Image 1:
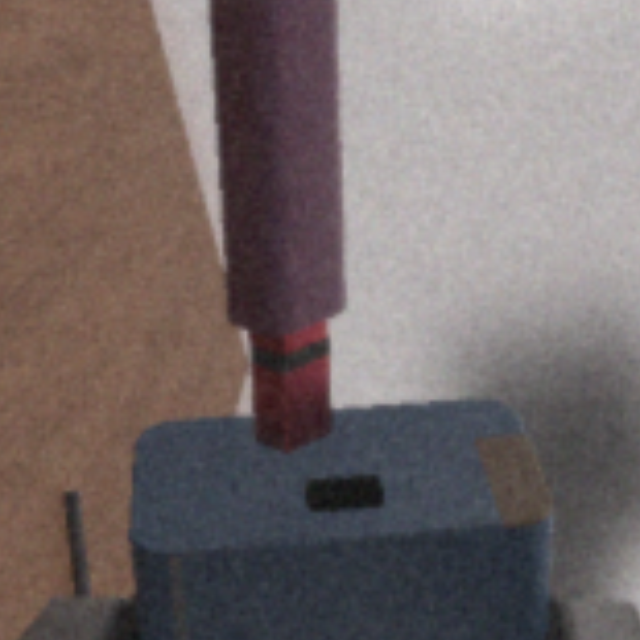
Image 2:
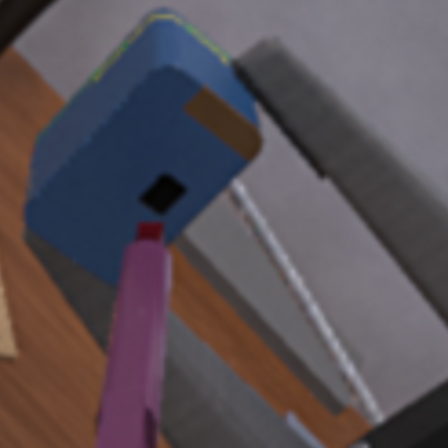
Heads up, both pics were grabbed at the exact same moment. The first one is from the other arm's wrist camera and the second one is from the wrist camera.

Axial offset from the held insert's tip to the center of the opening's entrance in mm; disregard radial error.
6 mm
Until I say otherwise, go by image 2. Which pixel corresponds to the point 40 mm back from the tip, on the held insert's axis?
(131, 398)
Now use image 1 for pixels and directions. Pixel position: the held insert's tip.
(293, 436)
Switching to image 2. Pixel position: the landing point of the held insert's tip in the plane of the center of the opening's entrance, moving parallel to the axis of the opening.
(150, 216)
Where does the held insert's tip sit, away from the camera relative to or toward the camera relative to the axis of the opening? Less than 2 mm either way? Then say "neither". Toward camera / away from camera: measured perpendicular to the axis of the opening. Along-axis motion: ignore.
away
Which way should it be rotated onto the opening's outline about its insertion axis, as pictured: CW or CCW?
CW
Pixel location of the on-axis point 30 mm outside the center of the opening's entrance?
(171, 311)
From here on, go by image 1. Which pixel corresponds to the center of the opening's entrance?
(344, 493)
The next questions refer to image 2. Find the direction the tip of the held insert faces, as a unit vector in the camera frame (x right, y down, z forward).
[-0.03, -0.41, 0.91]
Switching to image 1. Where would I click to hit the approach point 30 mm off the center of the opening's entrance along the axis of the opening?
(336, 130)
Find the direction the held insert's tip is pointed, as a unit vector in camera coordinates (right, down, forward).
[-0.01, 0.93, 0.36]
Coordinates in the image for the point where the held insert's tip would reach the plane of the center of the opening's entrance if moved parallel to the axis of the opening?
(296, 503)
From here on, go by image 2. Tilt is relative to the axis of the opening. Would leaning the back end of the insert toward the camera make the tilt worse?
Yes
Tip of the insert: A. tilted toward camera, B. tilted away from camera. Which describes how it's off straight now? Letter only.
B
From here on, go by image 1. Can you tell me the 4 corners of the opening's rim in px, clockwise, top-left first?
(305, 480), (377, 474), (384, 505), (309, 512)
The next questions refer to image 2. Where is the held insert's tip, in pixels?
(151, 237)
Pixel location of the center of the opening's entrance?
(163, 194)
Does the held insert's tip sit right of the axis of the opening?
no
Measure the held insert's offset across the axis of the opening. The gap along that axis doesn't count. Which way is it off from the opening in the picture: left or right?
Left
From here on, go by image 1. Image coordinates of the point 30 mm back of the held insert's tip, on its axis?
(275, 39)
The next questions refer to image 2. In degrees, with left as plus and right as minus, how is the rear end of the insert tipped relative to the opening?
+4°
